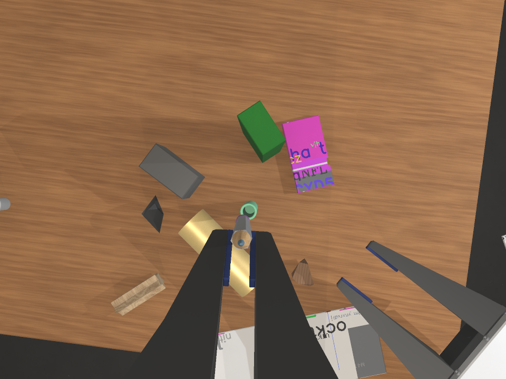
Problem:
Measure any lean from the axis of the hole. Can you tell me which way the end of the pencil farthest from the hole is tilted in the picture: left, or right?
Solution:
Right
